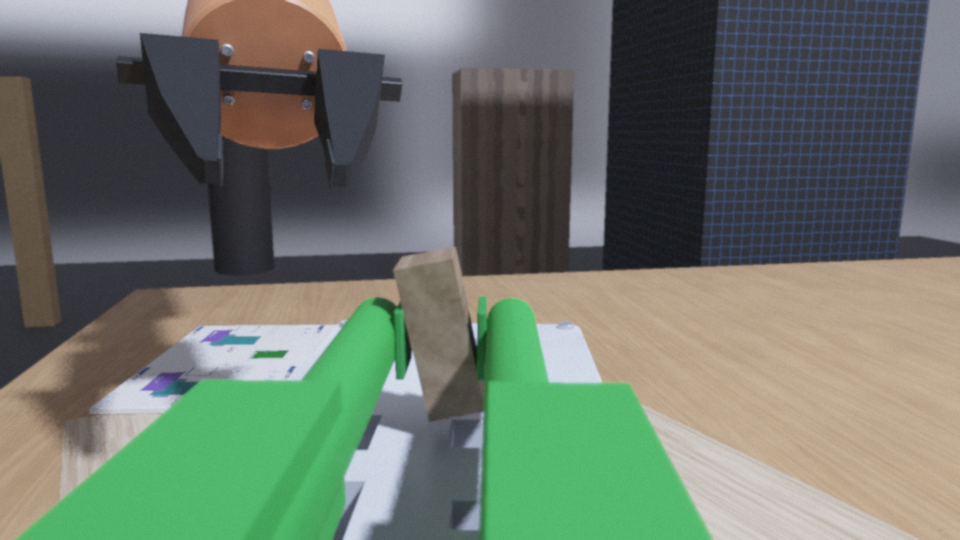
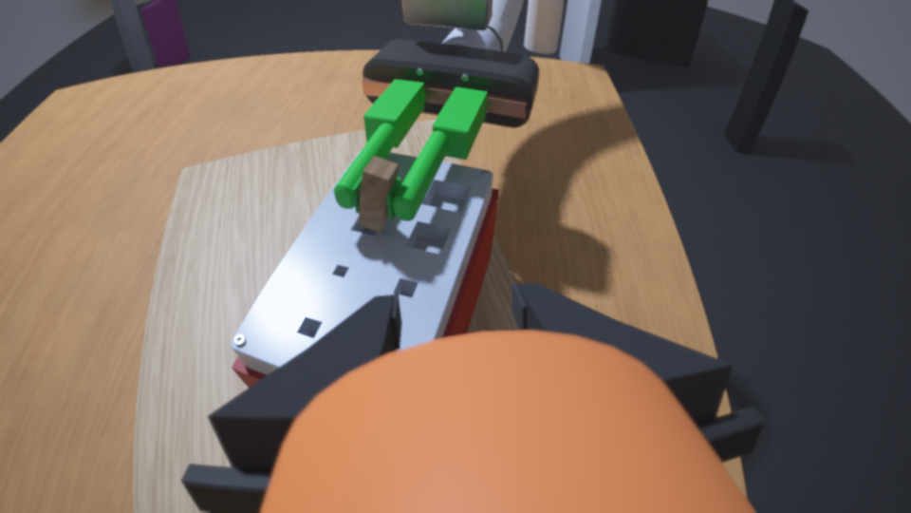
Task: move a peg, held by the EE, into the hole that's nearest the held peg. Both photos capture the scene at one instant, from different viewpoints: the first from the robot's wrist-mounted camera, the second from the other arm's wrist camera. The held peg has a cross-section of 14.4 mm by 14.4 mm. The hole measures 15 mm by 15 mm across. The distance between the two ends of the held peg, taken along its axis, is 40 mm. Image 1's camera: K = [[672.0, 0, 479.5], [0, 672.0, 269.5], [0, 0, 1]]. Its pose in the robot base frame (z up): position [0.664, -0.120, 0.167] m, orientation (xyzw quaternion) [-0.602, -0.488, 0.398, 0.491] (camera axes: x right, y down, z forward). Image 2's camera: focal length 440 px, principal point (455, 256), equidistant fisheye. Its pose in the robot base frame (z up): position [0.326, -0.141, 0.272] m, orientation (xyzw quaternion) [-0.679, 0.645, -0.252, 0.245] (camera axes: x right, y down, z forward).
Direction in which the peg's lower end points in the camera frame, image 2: [-0.22, 0.61, 0.76]
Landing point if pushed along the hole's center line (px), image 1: (458, 428)
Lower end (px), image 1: (458, 405)
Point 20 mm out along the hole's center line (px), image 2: (363, 198)
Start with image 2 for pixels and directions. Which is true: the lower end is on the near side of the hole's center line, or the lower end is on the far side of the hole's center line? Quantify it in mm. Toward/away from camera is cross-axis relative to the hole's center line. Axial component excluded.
5 mm to the near side
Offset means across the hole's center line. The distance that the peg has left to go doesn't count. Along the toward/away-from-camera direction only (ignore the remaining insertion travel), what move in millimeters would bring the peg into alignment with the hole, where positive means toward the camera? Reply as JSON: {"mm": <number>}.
{"mm": -5}
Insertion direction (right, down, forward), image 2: [-0.03, 0.66, 0.75]
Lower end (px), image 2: (374, 220)
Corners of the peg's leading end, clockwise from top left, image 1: (434, 399), (486, 389), (485, 412), (429, 422)
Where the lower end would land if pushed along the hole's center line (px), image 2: (375, 228)
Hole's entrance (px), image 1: (481, 433)
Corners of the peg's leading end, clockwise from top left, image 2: (367, 208), (390, 216), (381, 233), (357, 224)
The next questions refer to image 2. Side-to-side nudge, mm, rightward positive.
-4 mm
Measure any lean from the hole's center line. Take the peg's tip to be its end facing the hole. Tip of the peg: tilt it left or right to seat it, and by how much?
Right by 11°
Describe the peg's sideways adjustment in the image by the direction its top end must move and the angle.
Left, 11°
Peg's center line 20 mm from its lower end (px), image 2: (377, 195)
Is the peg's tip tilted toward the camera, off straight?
No.
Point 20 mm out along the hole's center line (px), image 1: (481, 358)
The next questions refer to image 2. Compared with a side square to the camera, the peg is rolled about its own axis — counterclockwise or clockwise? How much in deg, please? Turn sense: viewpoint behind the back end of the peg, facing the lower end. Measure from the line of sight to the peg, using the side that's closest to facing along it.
17° clockwise
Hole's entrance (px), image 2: (367, 223)
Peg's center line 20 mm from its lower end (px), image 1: (442, 333)
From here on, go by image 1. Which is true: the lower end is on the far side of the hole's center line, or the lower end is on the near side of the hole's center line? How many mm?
3 mm to the far side
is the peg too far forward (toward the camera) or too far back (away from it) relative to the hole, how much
too far back, 3 mm
